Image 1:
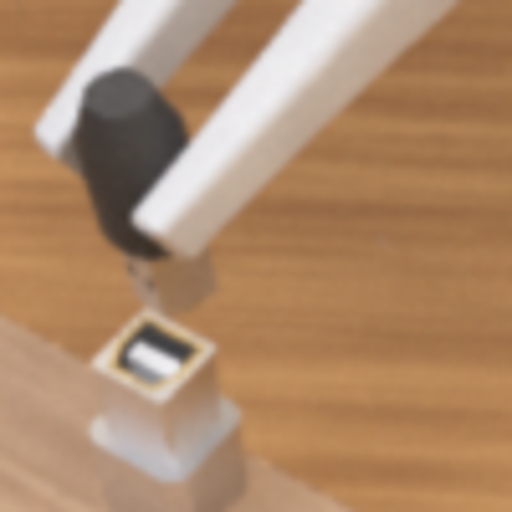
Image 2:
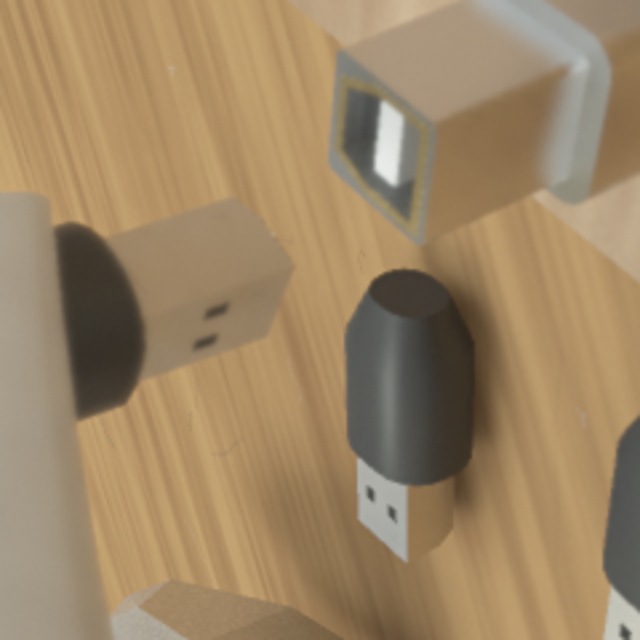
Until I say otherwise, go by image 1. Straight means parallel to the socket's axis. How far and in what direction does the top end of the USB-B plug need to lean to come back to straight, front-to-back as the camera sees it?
2° toward the camera

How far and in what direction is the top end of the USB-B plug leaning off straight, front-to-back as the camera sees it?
2° away from the camera

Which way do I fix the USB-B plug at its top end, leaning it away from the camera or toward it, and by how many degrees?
Toward the camera, 2°

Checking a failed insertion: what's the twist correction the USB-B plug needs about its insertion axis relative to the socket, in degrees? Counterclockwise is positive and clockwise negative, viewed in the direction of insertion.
12°

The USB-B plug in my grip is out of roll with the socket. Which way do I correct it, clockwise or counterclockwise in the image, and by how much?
Counterclockwise, by 12°.

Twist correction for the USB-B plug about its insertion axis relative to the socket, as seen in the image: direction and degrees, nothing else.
counterclockwise 12°

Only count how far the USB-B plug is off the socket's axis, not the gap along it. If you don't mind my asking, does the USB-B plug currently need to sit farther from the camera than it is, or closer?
farther

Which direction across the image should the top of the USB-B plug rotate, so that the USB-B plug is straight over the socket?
Right

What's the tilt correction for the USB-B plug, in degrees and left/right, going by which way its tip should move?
5° left

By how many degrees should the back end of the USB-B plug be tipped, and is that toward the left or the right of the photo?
5°, toward the right.

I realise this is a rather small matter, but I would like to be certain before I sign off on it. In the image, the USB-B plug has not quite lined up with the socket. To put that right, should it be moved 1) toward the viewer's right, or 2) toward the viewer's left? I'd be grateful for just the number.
2

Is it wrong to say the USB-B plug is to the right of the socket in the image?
No

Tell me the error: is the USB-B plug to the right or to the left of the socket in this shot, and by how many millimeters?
To the right, 3.7 millimeters
